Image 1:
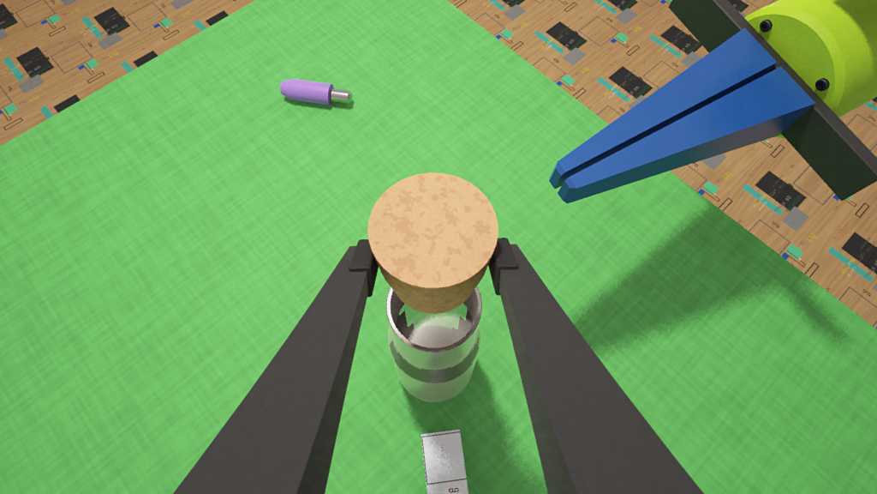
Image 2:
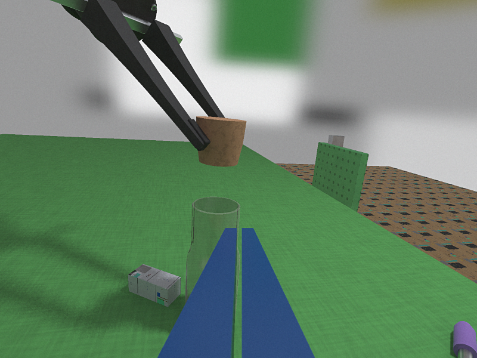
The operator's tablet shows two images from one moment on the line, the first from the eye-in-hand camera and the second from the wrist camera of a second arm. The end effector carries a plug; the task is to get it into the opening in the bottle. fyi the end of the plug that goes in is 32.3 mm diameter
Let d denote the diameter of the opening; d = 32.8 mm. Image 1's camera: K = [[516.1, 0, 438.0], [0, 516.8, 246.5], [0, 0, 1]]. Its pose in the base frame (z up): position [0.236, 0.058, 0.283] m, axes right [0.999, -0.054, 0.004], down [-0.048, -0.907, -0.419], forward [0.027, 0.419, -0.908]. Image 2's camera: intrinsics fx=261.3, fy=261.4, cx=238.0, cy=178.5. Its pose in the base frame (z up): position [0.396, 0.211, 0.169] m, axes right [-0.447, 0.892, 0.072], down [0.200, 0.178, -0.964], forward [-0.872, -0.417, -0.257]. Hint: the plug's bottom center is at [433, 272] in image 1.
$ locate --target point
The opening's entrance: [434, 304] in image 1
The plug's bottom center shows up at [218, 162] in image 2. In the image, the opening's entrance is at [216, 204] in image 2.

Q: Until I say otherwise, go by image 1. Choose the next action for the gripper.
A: It's lined up and straight, so slide it straight in.
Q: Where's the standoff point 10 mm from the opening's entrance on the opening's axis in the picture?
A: [434, 295]
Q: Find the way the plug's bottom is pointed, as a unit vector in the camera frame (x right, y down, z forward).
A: [0.00, 0.44, 0.90]
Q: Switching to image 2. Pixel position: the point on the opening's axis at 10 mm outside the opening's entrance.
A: [217, 191]
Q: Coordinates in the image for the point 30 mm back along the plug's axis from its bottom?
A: [221, 118]
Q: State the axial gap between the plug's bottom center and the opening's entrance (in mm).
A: 31.9 mm
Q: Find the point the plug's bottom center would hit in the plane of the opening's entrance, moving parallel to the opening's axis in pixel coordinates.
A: [216, 204]
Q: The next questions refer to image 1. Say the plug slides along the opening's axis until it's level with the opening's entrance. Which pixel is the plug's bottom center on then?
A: [434, 304]
